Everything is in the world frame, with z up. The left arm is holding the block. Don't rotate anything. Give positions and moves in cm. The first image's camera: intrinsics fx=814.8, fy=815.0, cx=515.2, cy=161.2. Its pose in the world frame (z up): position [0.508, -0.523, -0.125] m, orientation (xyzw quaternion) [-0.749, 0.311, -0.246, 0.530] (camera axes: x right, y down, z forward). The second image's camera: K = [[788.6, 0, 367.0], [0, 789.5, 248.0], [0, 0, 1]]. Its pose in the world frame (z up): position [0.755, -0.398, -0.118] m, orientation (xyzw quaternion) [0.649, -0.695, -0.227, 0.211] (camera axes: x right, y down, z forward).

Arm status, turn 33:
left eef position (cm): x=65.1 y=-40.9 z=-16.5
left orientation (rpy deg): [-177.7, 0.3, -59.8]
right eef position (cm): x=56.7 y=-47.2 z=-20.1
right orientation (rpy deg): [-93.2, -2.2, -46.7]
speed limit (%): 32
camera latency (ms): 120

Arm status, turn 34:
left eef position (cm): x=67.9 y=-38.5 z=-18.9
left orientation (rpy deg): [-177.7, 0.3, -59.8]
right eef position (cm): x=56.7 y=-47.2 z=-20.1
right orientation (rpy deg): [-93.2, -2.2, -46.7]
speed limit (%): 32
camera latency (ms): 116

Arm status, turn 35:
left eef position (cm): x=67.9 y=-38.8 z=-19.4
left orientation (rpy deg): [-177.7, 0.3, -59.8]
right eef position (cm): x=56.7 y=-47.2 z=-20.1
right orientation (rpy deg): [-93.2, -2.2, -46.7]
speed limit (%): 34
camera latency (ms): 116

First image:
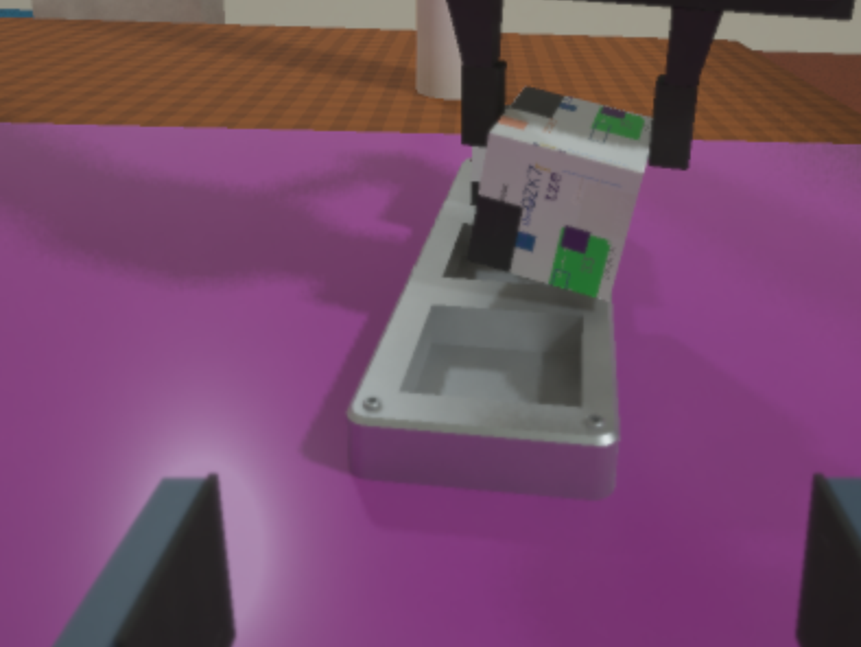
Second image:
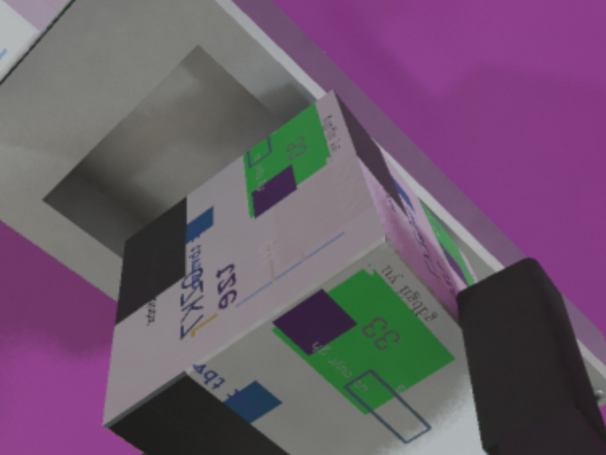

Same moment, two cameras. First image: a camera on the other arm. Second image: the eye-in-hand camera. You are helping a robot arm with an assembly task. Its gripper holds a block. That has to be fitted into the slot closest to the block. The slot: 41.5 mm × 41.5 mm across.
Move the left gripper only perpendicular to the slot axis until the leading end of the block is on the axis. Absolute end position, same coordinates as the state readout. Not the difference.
x=68.3 y=-37.2 z=-19.4
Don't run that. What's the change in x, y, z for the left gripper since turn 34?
x=0.0 y=-0.3 z=-0.5
